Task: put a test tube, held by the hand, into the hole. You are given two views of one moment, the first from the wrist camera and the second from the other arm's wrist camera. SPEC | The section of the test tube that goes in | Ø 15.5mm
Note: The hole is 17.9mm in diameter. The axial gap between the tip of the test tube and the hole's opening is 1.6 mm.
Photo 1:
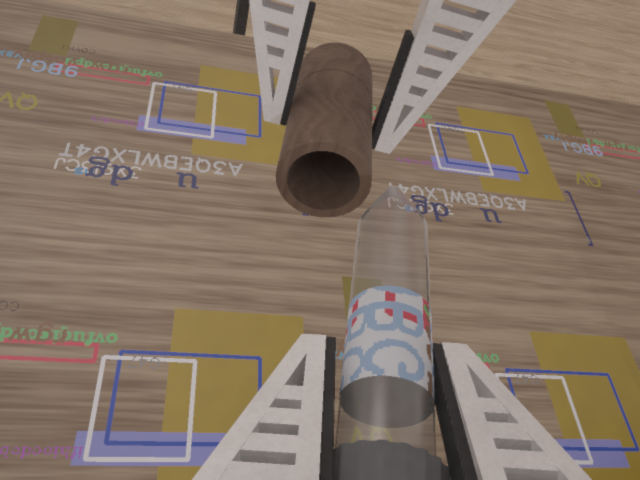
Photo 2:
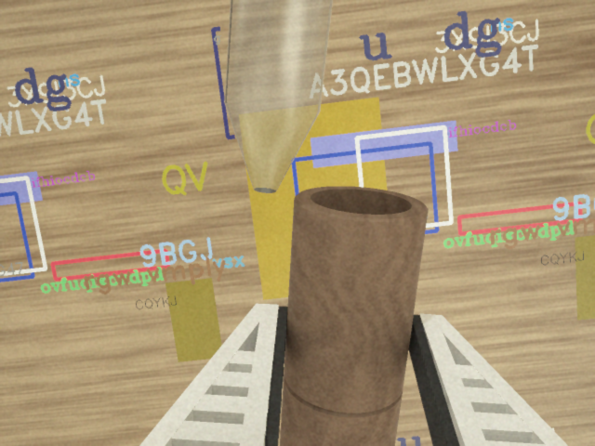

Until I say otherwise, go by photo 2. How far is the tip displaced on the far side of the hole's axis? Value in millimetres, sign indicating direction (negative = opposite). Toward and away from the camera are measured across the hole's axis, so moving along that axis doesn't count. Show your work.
Photo 2: tip at (265, 190), hole at (360, 200)
Photo 1: tip at (393, 192), hole at (323, 181)
Let g be the gap along the axis, d the offset away from photo 2's camera, and s the offset to the right in photo 2
s ≈ -16.7 mm
In photo 2 it looks 0.3 mm out along the axis: 0.97 g + 0.24 d + 0.02 s = 0.3
In photo 1 it looks 0.6 mm out along the axis: 0.6 g + 0.79 d - 0.16 s = 0.6
Solving: g = 1.6 mm, d = -3.8 mm
Answer: -3.8
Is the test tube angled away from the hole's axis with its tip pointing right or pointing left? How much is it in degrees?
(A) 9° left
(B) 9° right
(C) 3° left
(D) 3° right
C
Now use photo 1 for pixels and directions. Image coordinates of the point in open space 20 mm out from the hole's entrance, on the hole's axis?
(317, 236)
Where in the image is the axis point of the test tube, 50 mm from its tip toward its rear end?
(387, 363)
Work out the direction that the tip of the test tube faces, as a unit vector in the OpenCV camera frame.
[0.13, -0.67, 0.73]
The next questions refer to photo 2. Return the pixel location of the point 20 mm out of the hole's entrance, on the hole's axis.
(372, 83)
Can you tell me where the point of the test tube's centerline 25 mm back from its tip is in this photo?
(278, 34)
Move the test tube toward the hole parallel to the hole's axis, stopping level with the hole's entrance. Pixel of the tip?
(264, 199)
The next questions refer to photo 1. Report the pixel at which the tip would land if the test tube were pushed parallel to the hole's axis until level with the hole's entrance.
(393, 188)
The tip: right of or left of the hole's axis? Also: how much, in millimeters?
Right, 17.1 mm
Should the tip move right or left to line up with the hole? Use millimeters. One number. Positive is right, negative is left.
-17.1
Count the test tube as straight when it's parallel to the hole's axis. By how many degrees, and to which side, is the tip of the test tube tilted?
3° to the right
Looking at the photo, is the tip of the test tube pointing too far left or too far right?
It's pointing too far right.
